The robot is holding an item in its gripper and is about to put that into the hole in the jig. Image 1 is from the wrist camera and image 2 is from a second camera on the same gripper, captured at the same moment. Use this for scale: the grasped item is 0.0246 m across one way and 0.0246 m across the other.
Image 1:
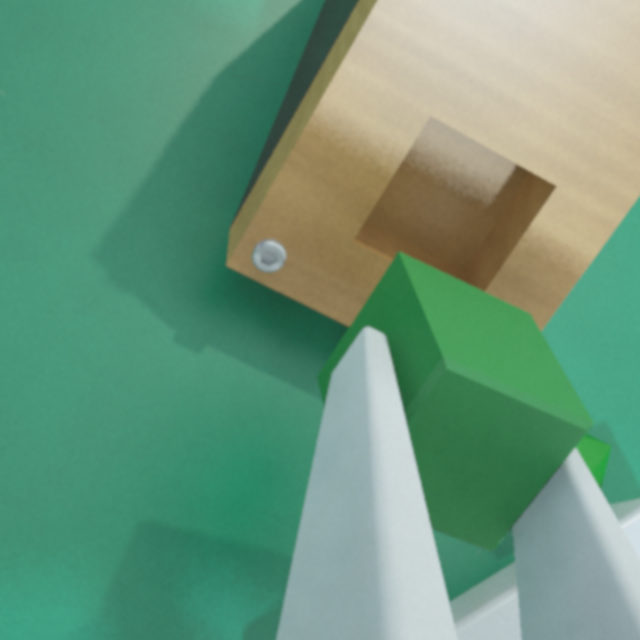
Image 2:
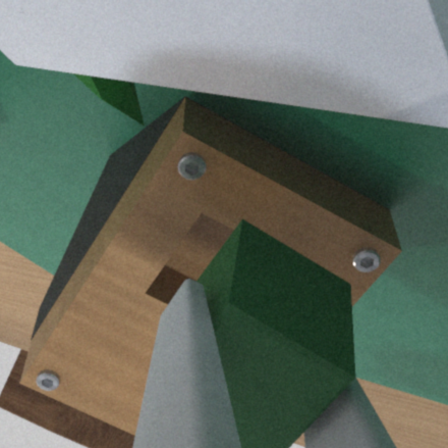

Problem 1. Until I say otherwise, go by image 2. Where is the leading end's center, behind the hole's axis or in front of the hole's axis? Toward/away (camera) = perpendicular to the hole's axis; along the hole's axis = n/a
in front

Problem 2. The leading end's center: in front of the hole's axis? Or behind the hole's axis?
in front

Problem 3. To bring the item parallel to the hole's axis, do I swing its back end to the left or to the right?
right

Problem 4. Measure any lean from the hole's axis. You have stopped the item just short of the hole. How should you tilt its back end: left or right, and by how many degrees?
Right, 5°

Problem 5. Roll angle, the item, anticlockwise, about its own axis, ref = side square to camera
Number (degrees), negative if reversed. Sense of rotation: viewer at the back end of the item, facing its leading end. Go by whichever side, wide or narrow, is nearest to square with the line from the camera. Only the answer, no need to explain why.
-28

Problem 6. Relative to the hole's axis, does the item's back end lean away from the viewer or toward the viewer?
toward
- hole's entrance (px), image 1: [453, 213]
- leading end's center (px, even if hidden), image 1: [421, 342]
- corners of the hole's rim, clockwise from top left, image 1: [430, 115], [557, 186], [475, 304], [352, 241]
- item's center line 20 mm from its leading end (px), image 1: [450, 414]
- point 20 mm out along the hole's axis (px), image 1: [471, 260]
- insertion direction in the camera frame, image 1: [-0.01, -0.44, 0.90]
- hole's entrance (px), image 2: [220, 278]
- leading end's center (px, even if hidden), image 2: [261, 294]
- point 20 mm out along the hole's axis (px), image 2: [220, 333]
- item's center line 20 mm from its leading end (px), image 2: [255, 352]
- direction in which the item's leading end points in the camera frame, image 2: [0.18, -0.51, 0.84]
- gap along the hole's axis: 22.9 mm
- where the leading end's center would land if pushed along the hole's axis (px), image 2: [257, 232]
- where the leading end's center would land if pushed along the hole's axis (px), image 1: [407, 282]

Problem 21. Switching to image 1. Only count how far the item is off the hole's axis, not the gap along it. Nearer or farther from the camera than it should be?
farther

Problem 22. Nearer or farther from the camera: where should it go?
nearer
